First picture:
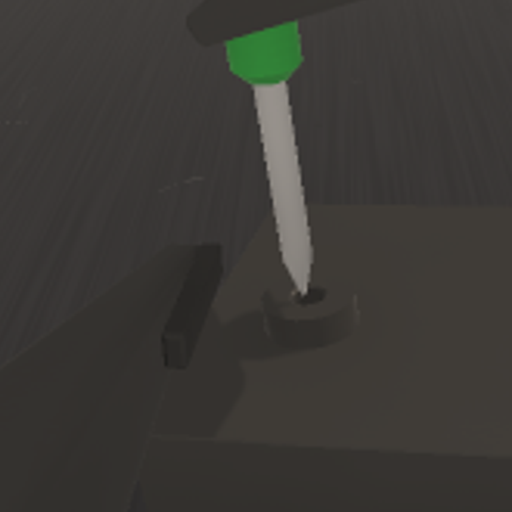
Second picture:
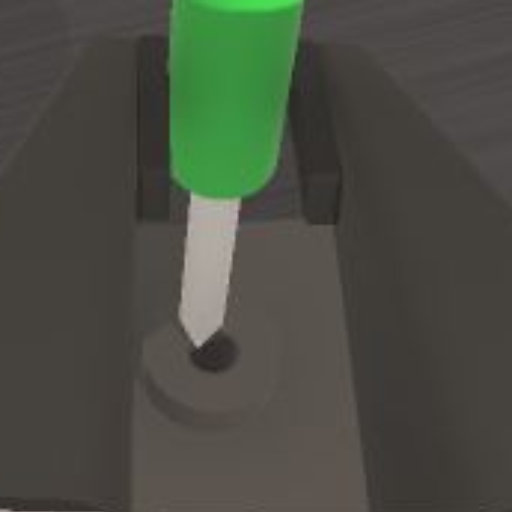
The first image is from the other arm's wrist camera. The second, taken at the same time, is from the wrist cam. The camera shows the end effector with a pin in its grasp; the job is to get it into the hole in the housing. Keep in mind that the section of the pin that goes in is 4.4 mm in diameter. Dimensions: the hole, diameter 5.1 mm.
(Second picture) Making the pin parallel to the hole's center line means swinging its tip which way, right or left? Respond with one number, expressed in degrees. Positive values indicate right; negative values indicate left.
-2

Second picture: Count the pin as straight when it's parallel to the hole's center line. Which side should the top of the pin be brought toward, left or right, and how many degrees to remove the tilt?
Right, 2°
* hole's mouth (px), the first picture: (308, 295)
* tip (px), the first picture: (303, 294)
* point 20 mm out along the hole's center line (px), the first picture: (291, 177)
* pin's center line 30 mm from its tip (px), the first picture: (273, 111)
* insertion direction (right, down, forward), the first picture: [0.06, 0.84, 0.53]
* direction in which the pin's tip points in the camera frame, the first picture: [0.07, 0.83, 0.55]
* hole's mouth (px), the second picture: (212, 349)
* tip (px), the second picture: (198, 344)
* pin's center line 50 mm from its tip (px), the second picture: (231, 59)
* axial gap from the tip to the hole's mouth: 1.1 mm
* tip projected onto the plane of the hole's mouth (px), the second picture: (197, 348)
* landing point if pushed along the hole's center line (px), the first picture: (304, 300)

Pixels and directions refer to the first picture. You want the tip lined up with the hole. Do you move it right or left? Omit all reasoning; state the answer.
right

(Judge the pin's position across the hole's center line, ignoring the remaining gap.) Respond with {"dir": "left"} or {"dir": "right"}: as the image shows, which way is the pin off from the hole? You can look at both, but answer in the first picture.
{"dir": "left"}

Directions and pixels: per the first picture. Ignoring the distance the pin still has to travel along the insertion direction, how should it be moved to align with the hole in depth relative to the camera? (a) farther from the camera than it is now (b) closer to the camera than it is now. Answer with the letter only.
a

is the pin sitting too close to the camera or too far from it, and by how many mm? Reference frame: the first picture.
too close to the camera, 1.5 mm
